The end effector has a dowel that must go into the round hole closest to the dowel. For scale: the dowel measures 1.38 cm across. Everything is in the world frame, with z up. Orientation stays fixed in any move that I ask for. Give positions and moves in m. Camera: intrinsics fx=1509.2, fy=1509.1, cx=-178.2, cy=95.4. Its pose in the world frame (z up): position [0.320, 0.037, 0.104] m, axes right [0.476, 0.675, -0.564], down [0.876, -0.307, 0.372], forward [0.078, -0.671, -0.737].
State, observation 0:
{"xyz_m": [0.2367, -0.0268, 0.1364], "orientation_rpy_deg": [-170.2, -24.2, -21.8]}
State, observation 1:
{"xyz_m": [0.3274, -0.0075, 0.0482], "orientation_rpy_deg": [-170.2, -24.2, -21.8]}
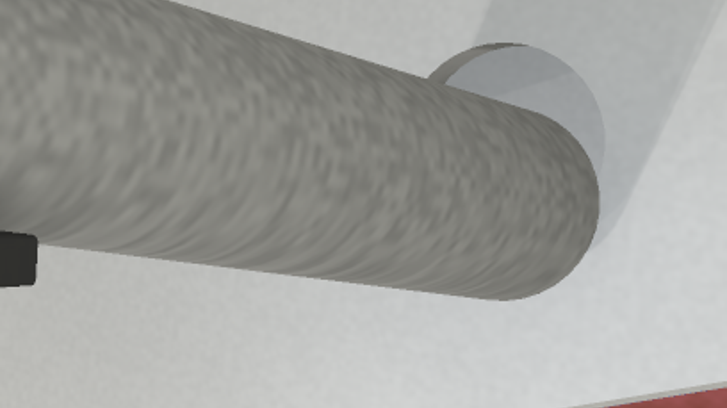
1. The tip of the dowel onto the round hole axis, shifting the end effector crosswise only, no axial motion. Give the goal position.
[0.3234, -0.0068, 0.0463]
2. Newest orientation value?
[-170.2, -24.2, -21.8]
